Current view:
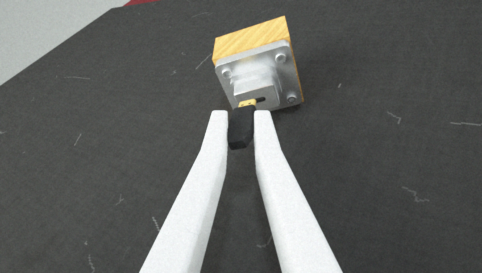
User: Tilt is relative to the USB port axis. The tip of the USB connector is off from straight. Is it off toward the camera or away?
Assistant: away
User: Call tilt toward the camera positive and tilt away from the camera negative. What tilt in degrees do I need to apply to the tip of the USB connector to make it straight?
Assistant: +4°
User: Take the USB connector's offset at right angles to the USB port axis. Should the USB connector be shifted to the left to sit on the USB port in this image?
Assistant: No
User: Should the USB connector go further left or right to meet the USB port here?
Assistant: right
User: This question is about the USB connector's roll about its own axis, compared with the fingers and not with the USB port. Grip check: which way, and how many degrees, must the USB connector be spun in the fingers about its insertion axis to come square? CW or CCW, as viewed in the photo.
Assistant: CW 21°
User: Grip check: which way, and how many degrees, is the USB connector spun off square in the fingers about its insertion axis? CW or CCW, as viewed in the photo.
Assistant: CCW 21°
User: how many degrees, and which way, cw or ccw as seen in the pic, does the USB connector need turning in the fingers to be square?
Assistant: 21° cw
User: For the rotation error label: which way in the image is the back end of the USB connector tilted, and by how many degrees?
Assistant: Left, 8°
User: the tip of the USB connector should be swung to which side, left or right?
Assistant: left
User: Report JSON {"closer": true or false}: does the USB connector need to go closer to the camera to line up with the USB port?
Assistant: {"closer": false}
